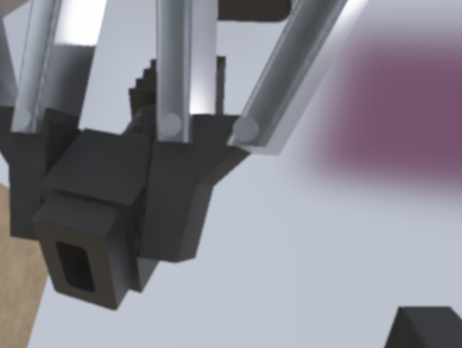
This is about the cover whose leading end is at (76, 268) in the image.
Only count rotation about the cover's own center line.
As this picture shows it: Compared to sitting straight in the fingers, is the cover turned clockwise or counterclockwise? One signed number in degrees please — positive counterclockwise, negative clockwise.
-5
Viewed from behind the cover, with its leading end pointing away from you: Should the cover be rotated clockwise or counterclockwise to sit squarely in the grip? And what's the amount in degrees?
5° clockwise
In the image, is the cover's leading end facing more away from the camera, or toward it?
toward
